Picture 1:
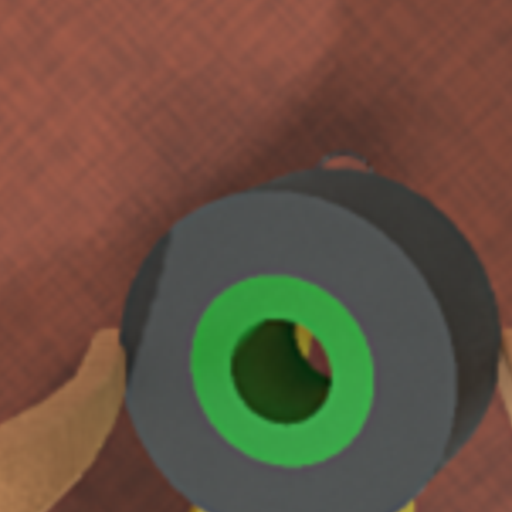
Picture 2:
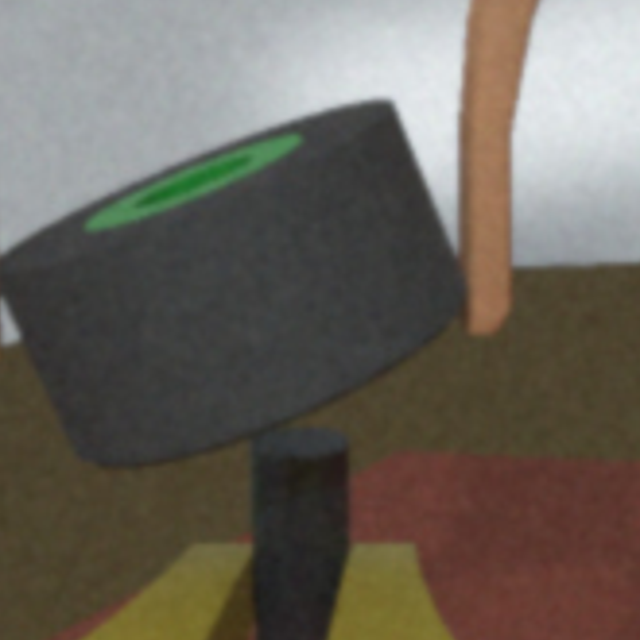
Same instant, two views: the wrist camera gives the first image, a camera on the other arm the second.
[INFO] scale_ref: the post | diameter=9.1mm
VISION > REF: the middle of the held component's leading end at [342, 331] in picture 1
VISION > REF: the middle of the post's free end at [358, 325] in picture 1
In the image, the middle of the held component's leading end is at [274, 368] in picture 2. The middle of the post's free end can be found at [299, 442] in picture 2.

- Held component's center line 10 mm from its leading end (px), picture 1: [310, 352]
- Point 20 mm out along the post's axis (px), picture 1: [362, 375]
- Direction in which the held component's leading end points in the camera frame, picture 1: [0.36, -0.22, 0.90]
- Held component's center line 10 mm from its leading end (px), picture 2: [231, 268]
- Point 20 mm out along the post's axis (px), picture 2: [295, 226]
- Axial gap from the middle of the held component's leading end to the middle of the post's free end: 6.8 mm
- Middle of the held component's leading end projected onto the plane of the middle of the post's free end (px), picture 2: [276, 439]
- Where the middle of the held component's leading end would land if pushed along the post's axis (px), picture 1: [341, 316]
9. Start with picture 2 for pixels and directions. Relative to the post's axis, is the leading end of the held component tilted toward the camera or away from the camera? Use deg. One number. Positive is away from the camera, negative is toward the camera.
1
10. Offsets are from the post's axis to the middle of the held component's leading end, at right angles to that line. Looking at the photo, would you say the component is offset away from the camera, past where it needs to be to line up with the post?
Yes
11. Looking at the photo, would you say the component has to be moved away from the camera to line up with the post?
No
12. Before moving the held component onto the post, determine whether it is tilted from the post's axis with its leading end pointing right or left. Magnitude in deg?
21° right
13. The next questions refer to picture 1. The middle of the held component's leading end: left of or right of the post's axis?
Left
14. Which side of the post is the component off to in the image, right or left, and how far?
Left, 1.9 mm
